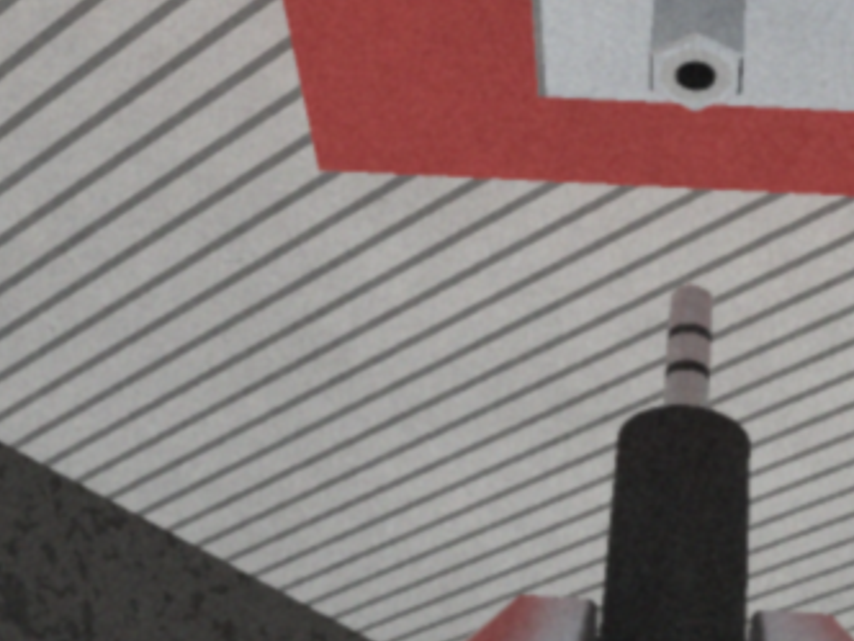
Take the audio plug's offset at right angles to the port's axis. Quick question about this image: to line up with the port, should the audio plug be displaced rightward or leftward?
It should be displaced leftward.
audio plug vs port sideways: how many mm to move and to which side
1 mm, left
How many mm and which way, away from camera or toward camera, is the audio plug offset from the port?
4 mm away from the camera.
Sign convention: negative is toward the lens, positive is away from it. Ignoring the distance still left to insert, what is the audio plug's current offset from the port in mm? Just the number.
4
